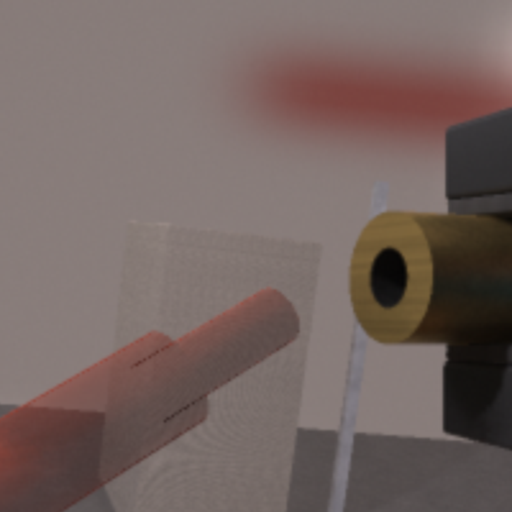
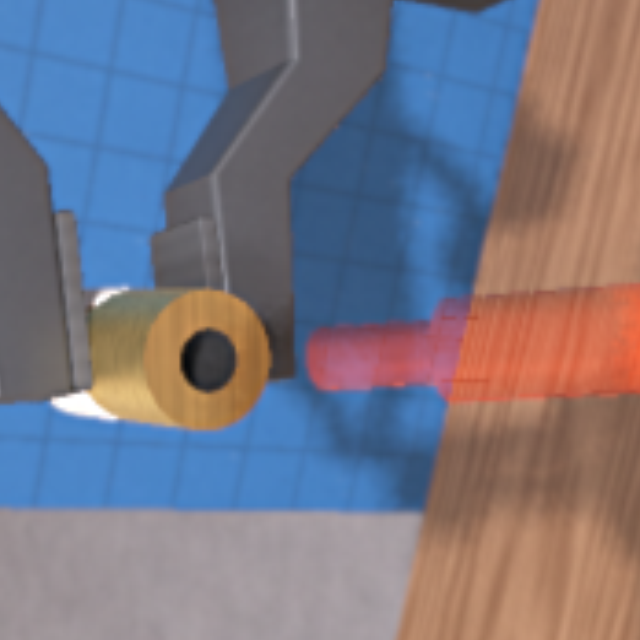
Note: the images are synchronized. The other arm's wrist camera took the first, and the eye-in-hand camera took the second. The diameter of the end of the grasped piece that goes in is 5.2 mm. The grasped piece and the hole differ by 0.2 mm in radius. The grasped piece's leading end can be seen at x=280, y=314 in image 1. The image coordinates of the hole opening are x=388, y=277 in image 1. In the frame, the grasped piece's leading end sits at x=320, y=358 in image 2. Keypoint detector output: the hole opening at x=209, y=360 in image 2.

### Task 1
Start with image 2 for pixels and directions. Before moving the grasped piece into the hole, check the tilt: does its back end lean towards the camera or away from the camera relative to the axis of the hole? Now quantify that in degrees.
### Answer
26° away
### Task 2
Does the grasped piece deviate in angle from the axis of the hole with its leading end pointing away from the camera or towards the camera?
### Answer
Towards
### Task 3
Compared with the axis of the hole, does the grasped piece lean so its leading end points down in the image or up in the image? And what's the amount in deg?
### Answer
7° down
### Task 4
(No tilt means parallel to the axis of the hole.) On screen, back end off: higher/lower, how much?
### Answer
Higher, 7°
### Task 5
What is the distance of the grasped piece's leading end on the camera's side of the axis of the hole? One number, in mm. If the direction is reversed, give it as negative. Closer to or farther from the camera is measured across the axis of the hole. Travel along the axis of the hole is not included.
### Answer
-3.4
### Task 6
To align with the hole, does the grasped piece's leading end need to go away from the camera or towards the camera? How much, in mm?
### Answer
3.4 mm towards
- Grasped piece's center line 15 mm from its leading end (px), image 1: x=143, y=396
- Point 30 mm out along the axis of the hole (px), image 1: x=83, y=269
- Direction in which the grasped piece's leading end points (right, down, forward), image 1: [0.77, -0.45, 0.44]
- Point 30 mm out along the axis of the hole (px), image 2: x=426, y=376
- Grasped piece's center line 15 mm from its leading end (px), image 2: x=487, y=348
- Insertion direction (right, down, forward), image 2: [-0.71, -0.06, 0.70]
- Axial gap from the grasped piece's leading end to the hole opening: 12.0 mm
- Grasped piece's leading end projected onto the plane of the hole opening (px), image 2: x=243, y=353
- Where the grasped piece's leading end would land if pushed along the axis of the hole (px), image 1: x=391, y=314
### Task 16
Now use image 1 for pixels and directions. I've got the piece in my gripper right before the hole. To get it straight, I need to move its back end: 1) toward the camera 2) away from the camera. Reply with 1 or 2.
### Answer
2
